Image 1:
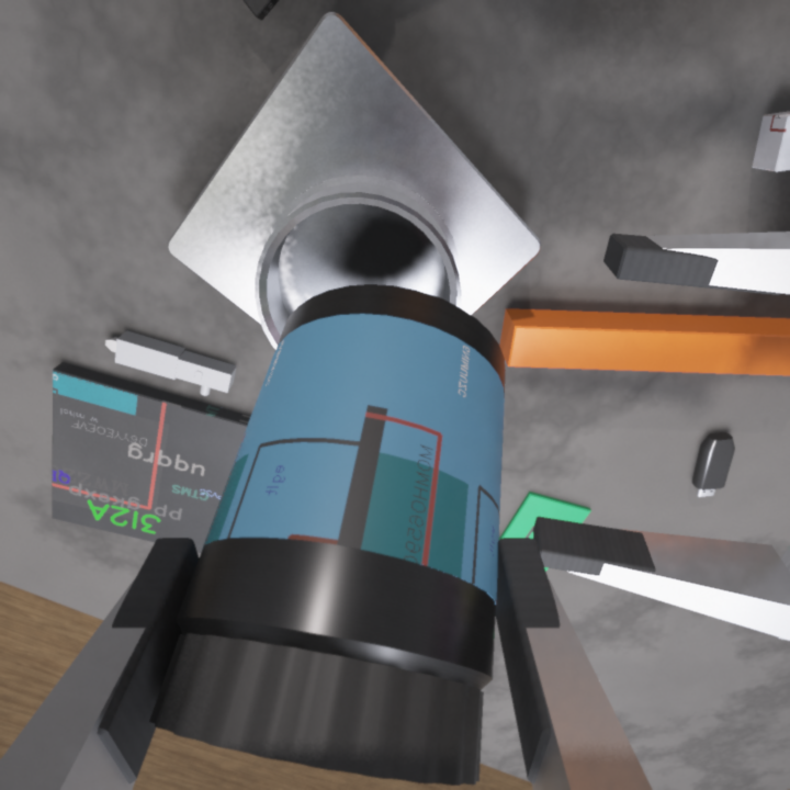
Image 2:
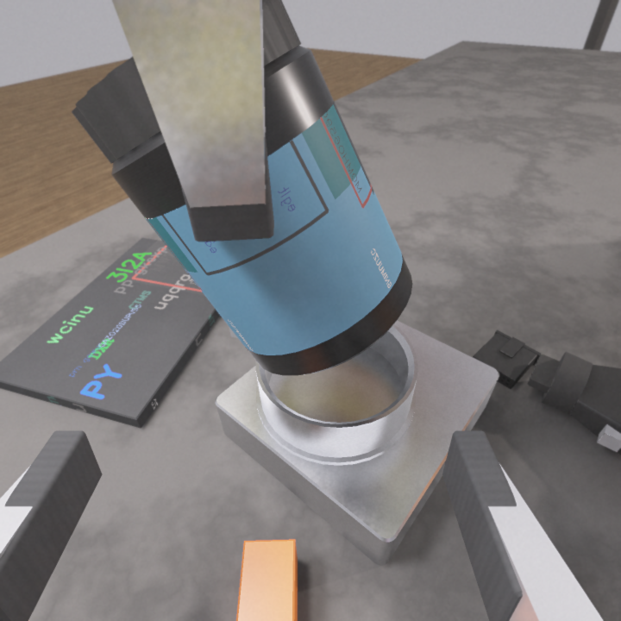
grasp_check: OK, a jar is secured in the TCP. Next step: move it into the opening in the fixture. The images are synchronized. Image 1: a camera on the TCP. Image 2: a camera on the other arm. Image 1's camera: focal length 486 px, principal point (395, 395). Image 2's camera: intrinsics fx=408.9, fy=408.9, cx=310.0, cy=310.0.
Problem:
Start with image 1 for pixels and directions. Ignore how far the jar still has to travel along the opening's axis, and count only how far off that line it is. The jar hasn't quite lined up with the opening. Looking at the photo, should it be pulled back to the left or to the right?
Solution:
It should be pulled back to the left.

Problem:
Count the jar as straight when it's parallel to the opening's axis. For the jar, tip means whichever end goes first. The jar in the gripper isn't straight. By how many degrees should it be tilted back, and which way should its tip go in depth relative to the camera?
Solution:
27.2°, tip away from the camera

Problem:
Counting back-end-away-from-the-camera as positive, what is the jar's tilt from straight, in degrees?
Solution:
27.2 degrees

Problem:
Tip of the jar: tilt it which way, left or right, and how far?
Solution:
6.1° to the left

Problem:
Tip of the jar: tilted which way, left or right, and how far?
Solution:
6.1° to the right
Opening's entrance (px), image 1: (358, 302)
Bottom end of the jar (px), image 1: (393, 360)
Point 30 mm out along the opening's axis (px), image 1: (350, 343)
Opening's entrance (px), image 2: (335, 357)
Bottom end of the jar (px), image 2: (330, 314)
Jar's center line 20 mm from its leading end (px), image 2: (301, 265)
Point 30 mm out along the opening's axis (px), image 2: (337, 299)
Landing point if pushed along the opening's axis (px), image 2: (329, 379)
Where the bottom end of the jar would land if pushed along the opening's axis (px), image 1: (393, 312)

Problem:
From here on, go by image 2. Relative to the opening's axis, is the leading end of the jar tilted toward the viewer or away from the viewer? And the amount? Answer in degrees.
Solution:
6.8° toward

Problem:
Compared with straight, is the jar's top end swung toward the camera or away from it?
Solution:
The top end is swung away from the camera.

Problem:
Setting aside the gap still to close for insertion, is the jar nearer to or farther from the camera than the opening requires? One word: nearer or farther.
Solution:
nearer

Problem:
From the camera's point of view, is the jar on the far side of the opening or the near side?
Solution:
The near side
